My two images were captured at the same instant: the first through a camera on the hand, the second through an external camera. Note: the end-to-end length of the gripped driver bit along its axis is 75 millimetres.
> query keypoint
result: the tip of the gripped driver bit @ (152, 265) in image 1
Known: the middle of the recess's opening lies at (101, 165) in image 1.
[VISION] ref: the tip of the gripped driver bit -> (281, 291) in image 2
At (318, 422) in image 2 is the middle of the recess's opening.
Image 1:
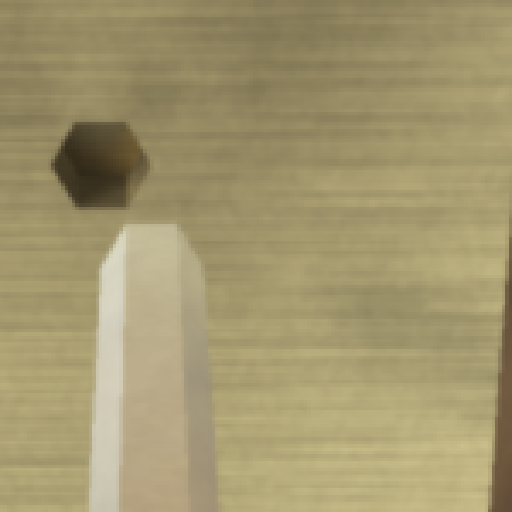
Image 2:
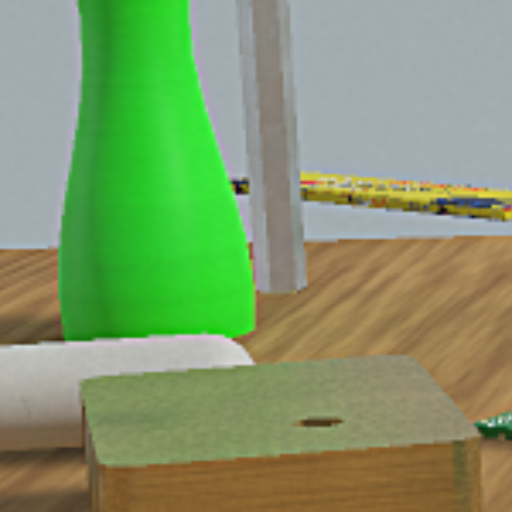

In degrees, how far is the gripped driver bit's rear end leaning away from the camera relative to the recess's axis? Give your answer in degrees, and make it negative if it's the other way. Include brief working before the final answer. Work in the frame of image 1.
Leading end at (152, 265)
30 mm back along its center line: (153, 485)
If it were straight, that would be at (153, 485)
The difference has a component of 0.0 px away from the camera
At about 21.05 px/mm, that's 0.0 / 21.05 = 0.0 mm
Its rear end leans asin(0.0 / 30) = 0° that way
So: 0
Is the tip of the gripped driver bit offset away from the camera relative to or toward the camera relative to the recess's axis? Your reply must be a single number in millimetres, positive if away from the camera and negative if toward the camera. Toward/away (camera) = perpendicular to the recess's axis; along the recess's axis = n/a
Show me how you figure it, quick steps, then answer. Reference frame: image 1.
Image 1: leading end at (152, 265), recess at (101, 165)
Image 2: leading end at (281, 291), recess at (318, 422)
Let g be the gap along the axis, d the offset away from image 1's camera, and s the offset to the right in image 1
s ≈ 3.1 mm
In image 1 it looks 5.1 mm out along the axis: 0.27 g + 0.96 d - 0.04 s = 5.1
In image 2 it looks 14.2 mm out along the axis: 0.98 g + 0.17 d - 0.01 s = 14.2
Solving: g = 14.3 mm, d = 1.4 mm
So: 1.4
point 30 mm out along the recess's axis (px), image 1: (90, 339)
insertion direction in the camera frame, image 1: [-0.02, -0.51, 0.86]
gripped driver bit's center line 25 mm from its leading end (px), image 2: (265, 52)
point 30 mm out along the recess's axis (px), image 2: (301, 141)
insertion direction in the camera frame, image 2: [0.05, 0.93, 0.36]
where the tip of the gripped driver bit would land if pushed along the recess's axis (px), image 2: (290, 422)
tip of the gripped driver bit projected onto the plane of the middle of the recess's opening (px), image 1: (151, 190)
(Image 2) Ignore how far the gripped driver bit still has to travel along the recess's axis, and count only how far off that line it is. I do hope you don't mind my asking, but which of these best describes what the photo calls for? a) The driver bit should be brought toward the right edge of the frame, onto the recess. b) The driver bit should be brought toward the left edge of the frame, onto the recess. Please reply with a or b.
a
